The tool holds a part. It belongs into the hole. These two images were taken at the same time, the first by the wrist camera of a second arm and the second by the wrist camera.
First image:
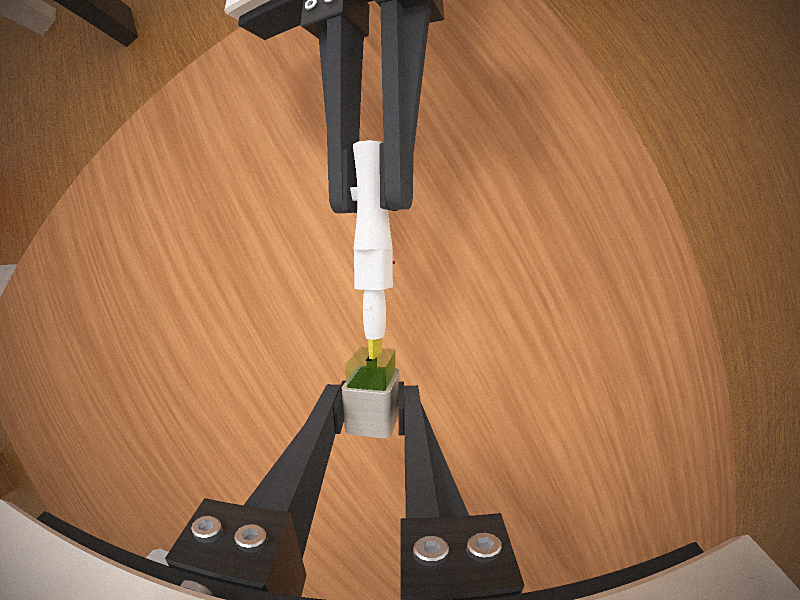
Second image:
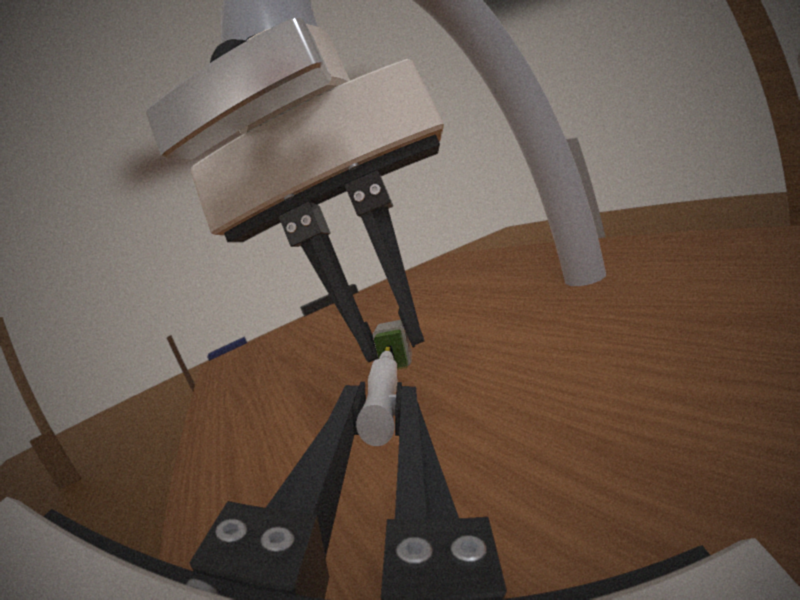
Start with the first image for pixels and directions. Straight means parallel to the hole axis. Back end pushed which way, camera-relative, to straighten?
Toward the camera.

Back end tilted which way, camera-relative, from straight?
Away from the camera.

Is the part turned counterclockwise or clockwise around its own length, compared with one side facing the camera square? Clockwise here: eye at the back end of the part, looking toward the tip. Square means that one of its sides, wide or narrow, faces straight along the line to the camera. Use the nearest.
clockwise

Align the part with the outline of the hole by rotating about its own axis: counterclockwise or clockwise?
counterclockwise
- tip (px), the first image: (375, 356)
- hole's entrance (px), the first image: (371, 356)
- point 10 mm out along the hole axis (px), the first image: (370, 327)
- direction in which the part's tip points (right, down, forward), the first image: [0.01, 0.99, 0.15]
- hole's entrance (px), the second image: (390, 353)
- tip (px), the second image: (387, 353)
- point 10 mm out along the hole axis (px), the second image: (389, 359)
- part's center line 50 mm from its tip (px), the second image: (379, 402)
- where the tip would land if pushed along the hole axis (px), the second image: (387, 353)
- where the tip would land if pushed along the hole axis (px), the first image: (375, 357)

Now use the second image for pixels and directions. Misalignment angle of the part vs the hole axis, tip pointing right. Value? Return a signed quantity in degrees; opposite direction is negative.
-2

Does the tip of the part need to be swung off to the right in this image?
Yes.
